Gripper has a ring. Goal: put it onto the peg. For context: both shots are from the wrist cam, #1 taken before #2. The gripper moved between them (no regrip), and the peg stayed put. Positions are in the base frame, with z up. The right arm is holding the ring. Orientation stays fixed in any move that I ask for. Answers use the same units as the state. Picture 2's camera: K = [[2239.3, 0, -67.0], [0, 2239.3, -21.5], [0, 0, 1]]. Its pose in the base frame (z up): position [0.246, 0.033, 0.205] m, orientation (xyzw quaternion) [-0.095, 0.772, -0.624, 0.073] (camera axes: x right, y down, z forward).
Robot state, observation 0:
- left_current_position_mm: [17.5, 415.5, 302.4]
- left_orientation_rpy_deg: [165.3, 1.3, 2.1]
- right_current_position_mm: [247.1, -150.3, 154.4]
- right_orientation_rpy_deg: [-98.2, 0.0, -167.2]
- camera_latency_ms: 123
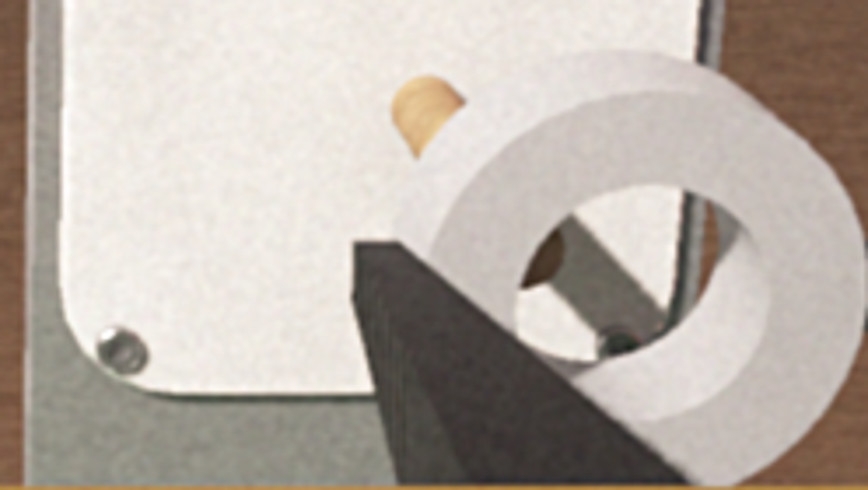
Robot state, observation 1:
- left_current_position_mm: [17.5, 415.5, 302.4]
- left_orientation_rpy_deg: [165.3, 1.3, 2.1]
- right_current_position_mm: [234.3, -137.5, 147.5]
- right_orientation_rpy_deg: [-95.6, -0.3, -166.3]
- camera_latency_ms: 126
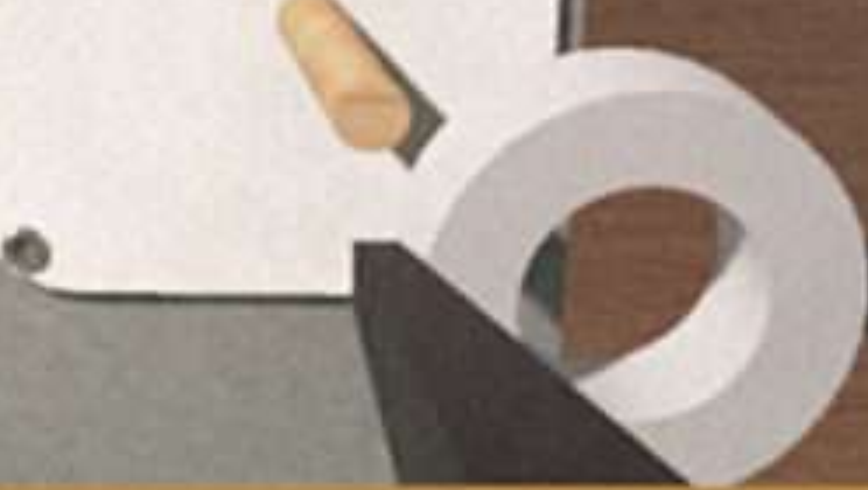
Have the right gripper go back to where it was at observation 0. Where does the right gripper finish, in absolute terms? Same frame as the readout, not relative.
[247.1, -150.3, 154.4]
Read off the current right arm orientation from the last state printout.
[-95.6, -0.3, -166.3]
